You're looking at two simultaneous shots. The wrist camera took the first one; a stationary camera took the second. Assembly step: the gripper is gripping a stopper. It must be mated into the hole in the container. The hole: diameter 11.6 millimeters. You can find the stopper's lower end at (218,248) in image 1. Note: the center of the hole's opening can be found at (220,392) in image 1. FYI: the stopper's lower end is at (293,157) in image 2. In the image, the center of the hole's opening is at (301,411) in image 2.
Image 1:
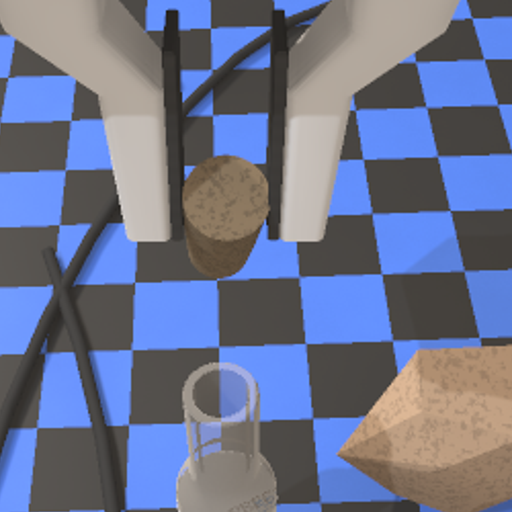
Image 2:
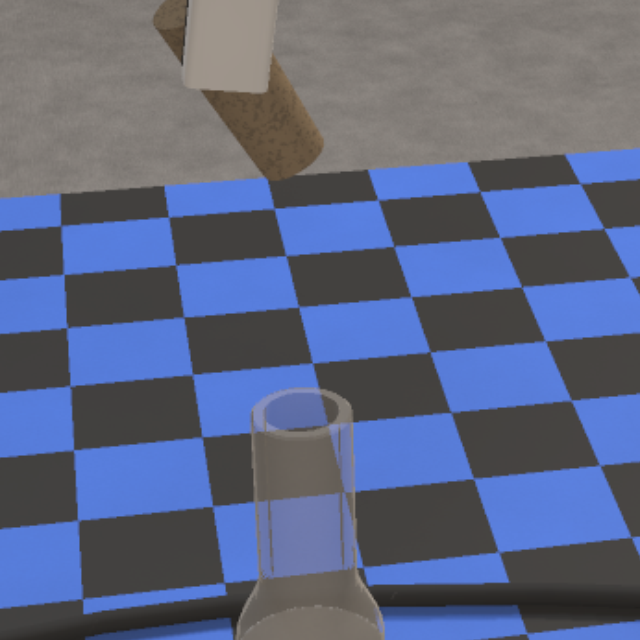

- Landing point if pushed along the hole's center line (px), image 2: (303,414)

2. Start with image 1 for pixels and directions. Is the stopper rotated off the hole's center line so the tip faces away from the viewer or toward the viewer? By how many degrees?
Away, 28°
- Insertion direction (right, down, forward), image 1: [0.03, 0.60, 0.80]
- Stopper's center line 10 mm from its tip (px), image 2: (258,104)

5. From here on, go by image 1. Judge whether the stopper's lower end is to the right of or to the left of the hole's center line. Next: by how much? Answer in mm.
Right, 1.0 mm
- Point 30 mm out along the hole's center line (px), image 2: (294,237)
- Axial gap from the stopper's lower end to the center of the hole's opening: 43.5 mm
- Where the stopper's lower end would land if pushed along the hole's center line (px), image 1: (225,391)
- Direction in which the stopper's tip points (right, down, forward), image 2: [0.43, 0.72, 0.54]
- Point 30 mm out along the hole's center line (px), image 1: (215,300)

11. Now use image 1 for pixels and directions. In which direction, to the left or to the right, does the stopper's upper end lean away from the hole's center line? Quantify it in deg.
Right, 3°

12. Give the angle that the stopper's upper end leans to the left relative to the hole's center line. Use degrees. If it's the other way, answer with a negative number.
-3
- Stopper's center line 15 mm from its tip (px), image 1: (222,224)
